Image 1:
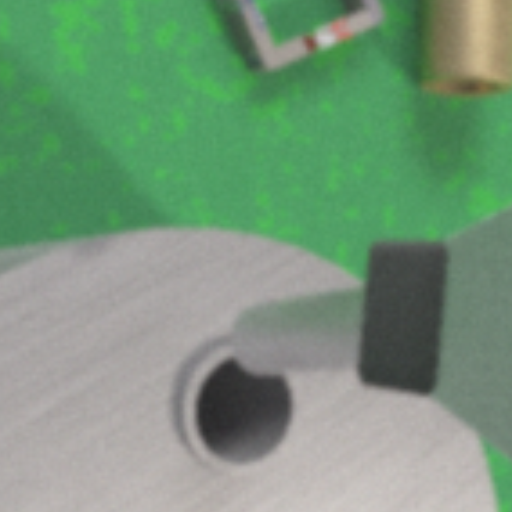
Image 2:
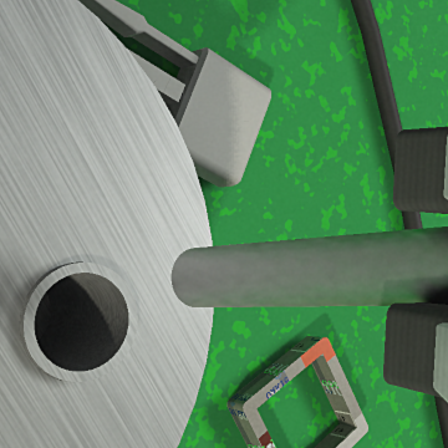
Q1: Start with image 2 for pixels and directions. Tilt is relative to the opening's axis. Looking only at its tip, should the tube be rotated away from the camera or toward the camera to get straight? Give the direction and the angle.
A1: Away from the camera, 4°

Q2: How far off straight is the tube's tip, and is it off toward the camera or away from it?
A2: 4°, toward the camera

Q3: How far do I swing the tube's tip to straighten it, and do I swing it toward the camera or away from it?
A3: 4°, away from the camera

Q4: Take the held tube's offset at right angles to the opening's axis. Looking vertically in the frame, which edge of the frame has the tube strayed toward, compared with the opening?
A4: The top edge

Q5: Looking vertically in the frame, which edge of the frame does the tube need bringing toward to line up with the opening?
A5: The bottom edge

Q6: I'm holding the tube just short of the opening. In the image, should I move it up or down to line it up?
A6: down

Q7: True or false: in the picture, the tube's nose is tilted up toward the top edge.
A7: False

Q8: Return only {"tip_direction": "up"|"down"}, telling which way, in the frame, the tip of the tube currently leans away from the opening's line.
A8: {"tip_direction": "down"}

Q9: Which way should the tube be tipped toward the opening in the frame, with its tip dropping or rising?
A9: rising

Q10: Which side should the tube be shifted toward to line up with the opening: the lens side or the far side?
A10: the lens side

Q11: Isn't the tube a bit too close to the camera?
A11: No
